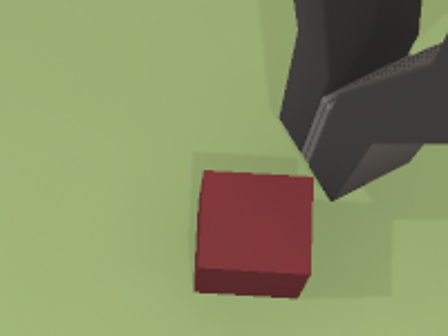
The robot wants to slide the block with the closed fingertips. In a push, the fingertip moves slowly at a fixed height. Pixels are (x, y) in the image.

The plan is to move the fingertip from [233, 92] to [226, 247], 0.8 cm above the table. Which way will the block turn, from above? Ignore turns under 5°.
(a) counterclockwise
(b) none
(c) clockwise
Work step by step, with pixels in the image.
In the image, it goes mostly down.
The center of mass is at [251, 236].
The push's line passes left of the center of mass.
Pushing down, left of the center of mass, turns it counterclockwise.
Answer: a
